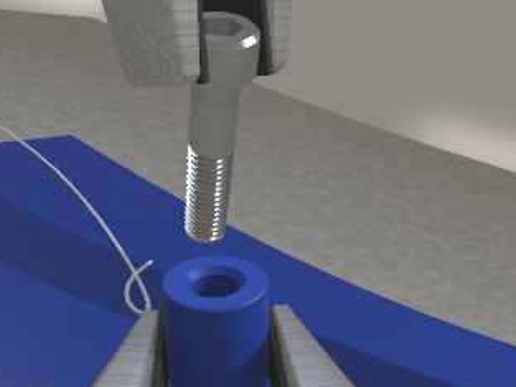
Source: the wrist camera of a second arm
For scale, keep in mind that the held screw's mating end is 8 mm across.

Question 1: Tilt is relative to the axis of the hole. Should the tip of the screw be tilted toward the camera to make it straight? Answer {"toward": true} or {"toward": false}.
{"toward": true}

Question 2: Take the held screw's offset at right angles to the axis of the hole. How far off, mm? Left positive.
1.4 mm

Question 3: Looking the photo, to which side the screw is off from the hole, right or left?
Left

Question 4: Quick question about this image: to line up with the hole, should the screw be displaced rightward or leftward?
It should be displaced rightward.

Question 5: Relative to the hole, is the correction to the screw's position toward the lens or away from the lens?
Toward the lens

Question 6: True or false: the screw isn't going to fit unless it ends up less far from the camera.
True

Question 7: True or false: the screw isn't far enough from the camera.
False

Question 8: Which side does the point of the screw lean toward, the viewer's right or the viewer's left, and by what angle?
The viewer's left, 5°

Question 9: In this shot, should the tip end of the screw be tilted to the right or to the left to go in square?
It should be tilted to the right.

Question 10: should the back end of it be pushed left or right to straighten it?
left
